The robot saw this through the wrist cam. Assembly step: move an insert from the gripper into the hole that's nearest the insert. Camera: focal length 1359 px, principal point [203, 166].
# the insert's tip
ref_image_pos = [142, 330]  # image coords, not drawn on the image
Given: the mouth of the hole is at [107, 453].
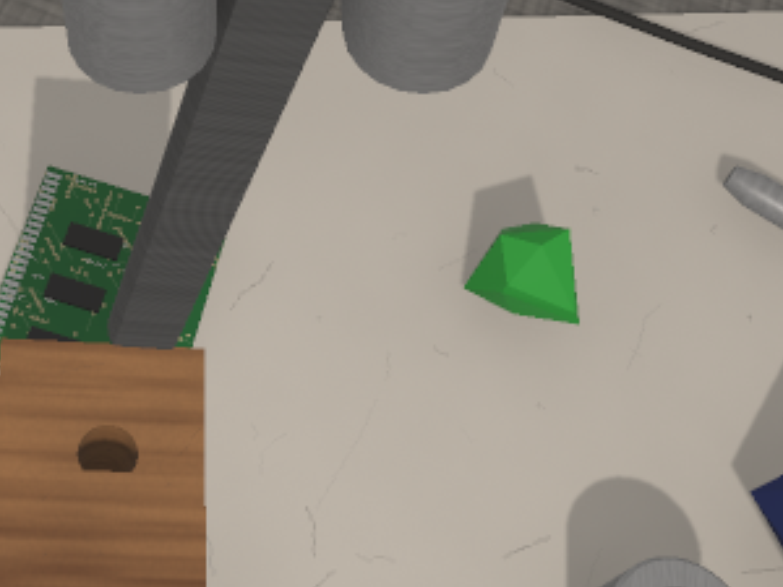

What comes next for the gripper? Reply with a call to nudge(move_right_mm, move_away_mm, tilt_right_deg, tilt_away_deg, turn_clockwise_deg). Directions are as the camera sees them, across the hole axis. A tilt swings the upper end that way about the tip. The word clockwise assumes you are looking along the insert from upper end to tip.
nudge(-1.0, -0.1, -4, 0, 0)
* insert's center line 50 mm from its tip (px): [234, 98]
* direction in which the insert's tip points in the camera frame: [-0.19, 0.49, 0.85]
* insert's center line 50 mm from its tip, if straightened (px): [197, 90]
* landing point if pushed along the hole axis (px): [114, 454]
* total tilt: 4°
